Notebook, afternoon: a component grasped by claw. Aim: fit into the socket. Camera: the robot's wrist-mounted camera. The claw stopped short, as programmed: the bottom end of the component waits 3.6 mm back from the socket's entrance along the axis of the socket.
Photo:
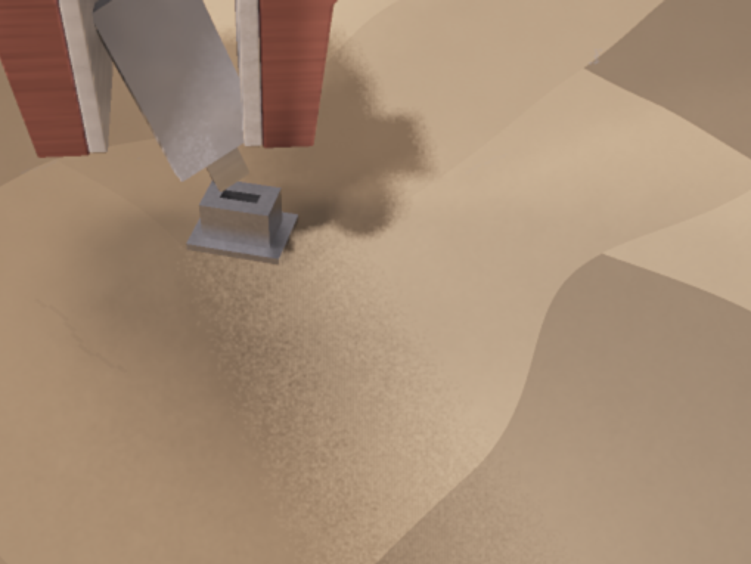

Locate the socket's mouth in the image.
[240, 196]

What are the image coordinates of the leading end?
[233, 181]

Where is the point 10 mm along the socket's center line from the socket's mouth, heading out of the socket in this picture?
[235, 133]

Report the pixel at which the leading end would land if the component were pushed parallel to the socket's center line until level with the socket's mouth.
[235, 203]

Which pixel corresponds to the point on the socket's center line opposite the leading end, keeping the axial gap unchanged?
[238, 174]

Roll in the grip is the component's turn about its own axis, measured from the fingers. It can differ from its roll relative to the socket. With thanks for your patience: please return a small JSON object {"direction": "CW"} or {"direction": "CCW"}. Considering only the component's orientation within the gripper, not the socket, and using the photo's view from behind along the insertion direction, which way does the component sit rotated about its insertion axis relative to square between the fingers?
{"direction": "CCW"}

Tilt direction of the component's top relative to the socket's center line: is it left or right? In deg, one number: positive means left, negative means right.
22

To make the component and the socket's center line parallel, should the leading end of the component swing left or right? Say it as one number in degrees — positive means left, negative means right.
22

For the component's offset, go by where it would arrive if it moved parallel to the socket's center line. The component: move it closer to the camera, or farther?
Farther

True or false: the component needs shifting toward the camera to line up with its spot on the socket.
False

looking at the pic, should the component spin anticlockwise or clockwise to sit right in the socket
clockwise

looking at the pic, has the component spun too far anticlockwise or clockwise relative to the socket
anticlockwise

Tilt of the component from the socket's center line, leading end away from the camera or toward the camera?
toward

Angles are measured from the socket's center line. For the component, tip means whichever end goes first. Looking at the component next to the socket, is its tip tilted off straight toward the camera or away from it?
Its tip is tilted off toward the camera.

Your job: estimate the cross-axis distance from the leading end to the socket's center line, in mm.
1.7 mm
